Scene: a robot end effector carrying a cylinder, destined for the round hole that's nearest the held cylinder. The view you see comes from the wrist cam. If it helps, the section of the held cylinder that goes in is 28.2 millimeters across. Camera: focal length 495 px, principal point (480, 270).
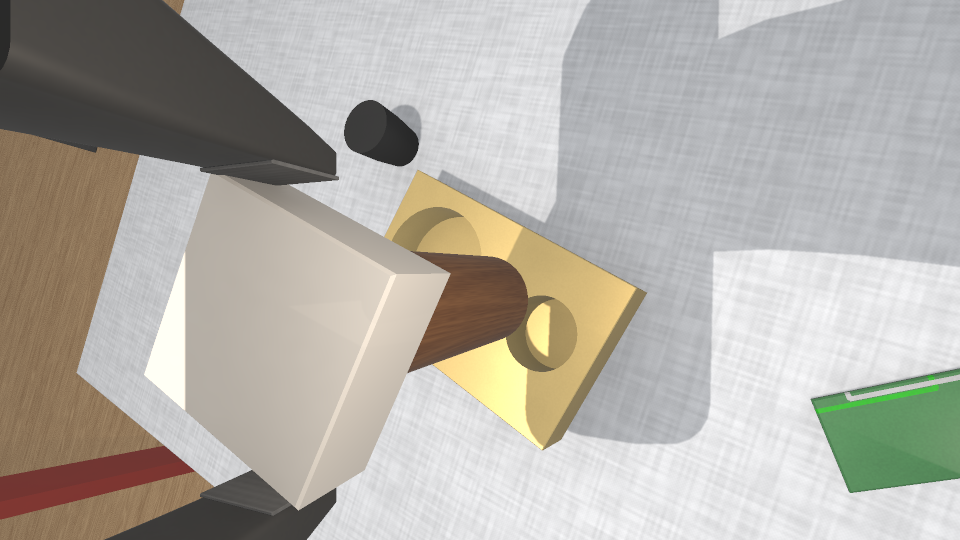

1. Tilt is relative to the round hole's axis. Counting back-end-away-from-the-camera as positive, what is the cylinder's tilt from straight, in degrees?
-5 degrees

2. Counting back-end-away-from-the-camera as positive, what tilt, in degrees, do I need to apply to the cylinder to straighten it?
5 degrees

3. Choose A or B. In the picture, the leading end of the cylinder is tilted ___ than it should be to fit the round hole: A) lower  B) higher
B

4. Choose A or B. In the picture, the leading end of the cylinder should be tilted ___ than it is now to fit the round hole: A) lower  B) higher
A

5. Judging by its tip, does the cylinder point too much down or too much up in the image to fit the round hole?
up

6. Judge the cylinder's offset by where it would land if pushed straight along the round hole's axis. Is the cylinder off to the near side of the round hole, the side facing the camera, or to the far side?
far

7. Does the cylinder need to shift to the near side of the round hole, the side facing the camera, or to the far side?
near

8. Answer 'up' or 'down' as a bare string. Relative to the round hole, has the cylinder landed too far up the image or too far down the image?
up

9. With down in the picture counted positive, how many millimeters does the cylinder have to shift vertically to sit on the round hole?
11.2 mm
